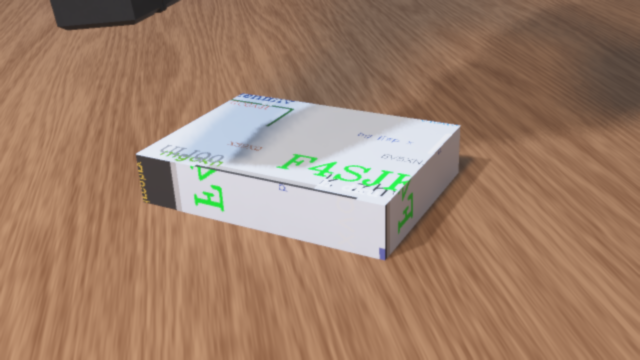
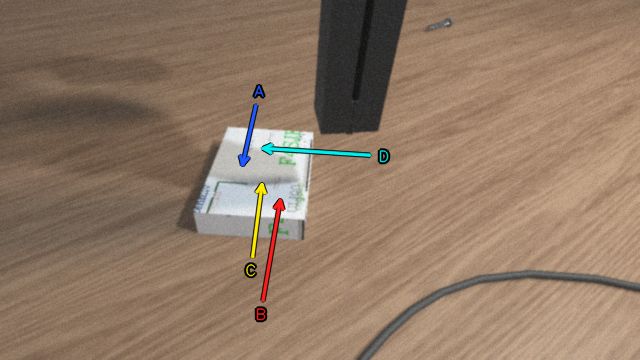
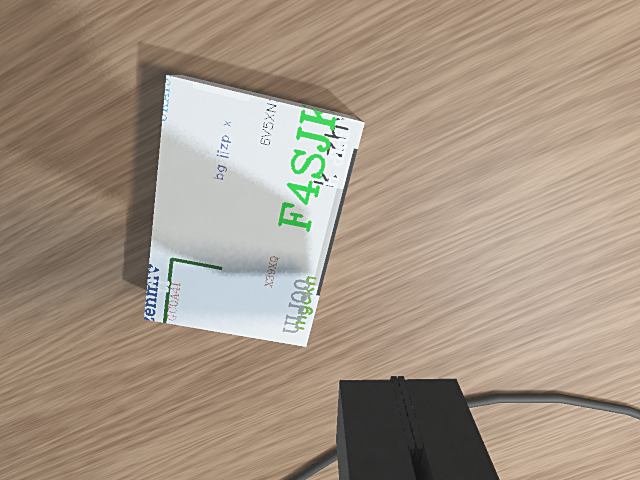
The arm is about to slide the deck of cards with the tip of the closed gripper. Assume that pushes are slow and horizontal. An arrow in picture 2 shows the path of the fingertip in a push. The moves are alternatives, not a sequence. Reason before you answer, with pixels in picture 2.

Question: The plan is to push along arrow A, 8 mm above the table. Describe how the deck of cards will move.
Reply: Center of mass: (261, 177)
Path: (255, 105) to (242, 164)
Looking along the push, its line passes 14 mm right of the center of mass.
Pushing on the right turns it counterclockwise.
Answer: It slides, and turns counterclockwise by about 15° (seen from above).

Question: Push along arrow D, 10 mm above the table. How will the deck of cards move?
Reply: Center of mass: (261, 177)
Path: (369, 155) to (263, 148)
Looking along the push, its line passes 29 mm right of the center of mass.
Pushing on the right turns it counterclockwise.
Answer: It slides, and turns counterclockwise by about 45° (seen from above).
